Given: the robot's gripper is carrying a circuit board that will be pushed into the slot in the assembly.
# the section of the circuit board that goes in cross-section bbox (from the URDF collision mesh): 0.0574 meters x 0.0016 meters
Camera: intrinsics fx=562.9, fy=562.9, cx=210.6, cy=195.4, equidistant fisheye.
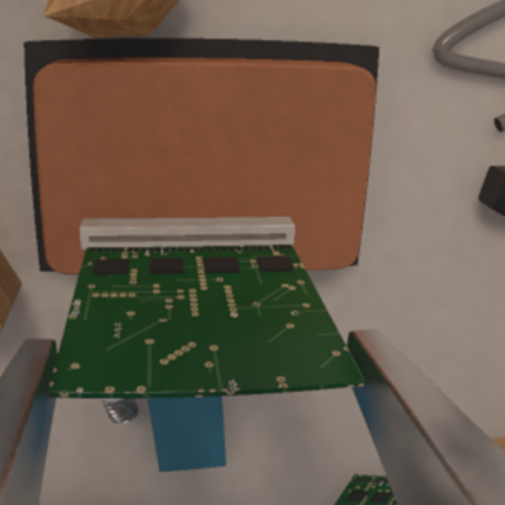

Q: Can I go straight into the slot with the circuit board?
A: Yes. It's lined up and straight, so push it straight in.

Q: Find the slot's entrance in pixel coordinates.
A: (188, 238)

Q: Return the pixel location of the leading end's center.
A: (190, 248)

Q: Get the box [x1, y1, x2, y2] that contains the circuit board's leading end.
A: [89, 243, 288, 252]

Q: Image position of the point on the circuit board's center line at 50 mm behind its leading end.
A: (204, 351)

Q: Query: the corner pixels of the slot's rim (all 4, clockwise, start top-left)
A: (89, 235), (284, 233), (284, 239), (90, 242)

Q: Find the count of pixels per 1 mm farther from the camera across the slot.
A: 3.2

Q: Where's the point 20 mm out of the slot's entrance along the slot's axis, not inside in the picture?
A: (192, 268)

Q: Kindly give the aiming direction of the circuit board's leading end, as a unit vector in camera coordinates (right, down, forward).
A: [-0.09, -0.32, 0.94]

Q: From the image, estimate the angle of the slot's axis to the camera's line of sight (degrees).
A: 23.4°

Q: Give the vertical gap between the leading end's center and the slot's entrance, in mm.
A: 7 mm

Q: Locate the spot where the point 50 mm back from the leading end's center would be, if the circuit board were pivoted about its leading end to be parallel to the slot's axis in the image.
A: (203, 351)

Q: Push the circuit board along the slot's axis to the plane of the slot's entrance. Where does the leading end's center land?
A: (188, 237)

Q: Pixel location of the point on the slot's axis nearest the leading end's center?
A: (189, 248)

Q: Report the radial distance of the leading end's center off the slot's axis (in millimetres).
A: 0 mm
